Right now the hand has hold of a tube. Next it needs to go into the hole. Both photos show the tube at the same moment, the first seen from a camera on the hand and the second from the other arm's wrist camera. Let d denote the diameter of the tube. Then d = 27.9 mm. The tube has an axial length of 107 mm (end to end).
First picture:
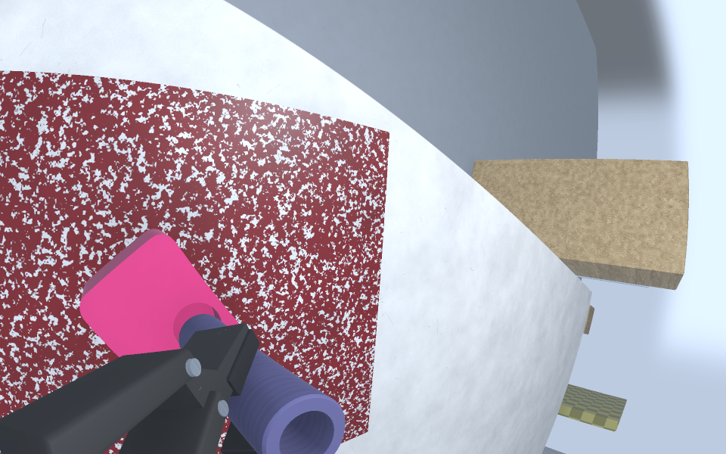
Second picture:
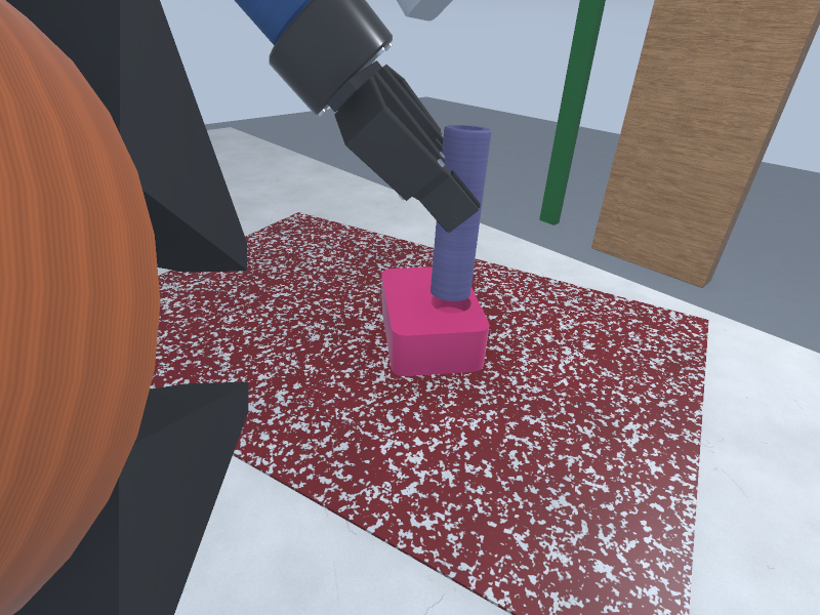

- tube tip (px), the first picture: [203, 339]
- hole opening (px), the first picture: [197, 327]
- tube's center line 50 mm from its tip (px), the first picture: [234, 372]
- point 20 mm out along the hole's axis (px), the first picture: [208, 340]
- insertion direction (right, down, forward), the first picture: [-0.66, -0.08, 0.75]
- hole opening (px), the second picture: [450, 302]
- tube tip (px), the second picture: [450, 292]
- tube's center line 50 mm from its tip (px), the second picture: [457, 222]
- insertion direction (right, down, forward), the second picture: [-0.03, 0.84, 0.54]
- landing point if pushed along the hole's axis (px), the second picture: [449, 304]
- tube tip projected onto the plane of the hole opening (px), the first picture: [198, 332]
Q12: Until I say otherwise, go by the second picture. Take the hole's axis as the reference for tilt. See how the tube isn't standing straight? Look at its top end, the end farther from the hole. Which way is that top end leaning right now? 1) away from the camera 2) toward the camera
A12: 1
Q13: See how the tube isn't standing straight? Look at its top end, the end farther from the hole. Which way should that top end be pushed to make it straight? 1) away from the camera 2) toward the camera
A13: 2
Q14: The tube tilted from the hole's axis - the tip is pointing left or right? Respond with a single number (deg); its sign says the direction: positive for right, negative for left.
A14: -1.2
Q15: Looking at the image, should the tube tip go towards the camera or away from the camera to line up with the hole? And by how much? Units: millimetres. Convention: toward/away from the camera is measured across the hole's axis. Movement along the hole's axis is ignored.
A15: away, 3 mm
